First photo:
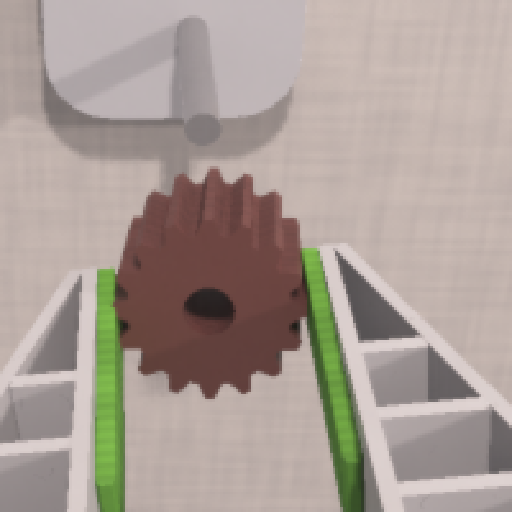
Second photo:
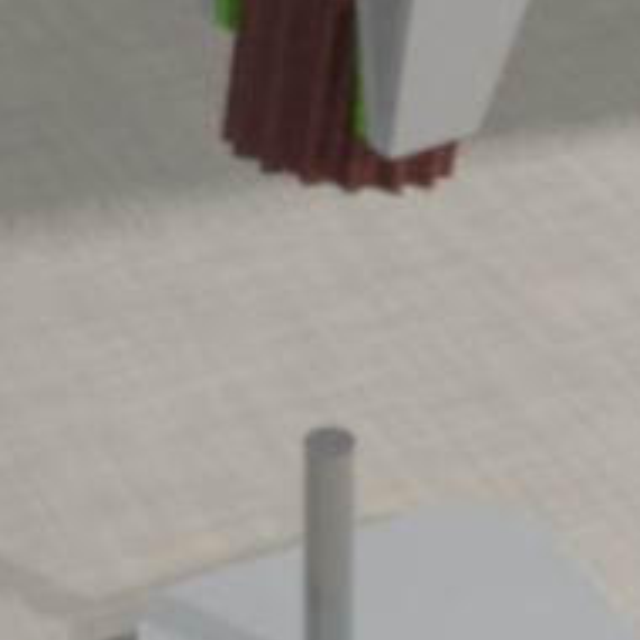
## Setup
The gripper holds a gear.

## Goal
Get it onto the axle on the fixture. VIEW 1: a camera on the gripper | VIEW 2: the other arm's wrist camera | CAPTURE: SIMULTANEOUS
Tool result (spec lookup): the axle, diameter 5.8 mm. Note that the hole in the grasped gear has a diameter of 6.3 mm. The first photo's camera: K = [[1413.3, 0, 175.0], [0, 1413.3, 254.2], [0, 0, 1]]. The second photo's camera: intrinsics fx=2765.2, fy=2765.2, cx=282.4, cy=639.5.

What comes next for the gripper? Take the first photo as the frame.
Swing the gear's tail end 4° right and 12° away from the camera, pivoting on its leading end. Shift the gear 0.9 mm away from the camera. Then push it straight on.
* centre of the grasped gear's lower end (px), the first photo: (214, 252)
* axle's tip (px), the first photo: (203, 129)
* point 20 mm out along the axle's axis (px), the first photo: (210, 197)
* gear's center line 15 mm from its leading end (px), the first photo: (210, 297)
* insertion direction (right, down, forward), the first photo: [-0.04, -0.56, 0.83]
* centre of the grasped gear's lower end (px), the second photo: (337, 151)
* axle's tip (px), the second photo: (329, 441)
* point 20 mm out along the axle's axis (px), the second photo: (330, 286)
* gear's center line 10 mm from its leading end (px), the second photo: (352, 55)
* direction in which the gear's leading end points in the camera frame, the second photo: [-0.14, 0.86, 0.49]
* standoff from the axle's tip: 35.7 mm
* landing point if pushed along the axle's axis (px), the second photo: (335, 438)
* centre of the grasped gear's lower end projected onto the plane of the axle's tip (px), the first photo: (200, 124)
